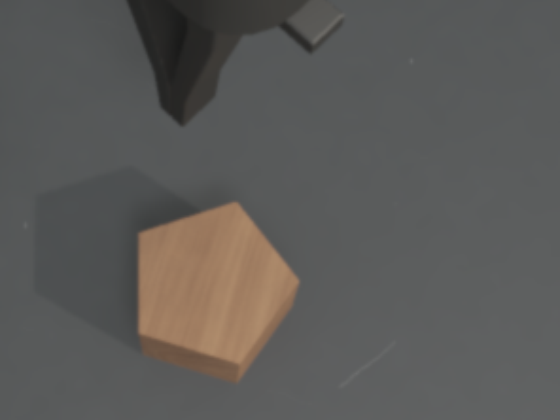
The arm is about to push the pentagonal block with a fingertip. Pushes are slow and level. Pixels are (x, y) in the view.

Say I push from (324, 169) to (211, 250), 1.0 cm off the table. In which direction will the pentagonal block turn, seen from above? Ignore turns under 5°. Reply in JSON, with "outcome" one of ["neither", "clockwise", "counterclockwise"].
{"outcome": "counterclockwise"}

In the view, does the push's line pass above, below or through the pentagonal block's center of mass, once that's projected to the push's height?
Above it

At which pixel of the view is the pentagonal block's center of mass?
(210, 294)

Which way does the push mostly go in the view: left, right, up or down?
left
